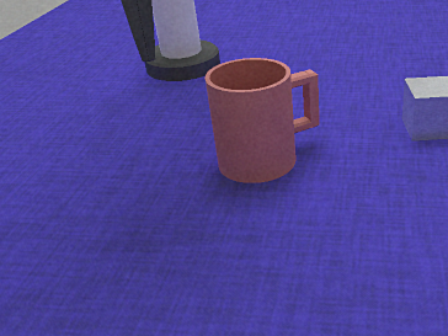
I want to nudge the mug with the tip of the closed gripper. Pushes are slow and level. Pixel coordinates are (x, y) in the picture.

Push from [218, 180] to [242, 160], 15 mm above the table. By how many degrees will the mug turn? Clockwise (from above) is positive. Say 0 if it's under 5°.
0
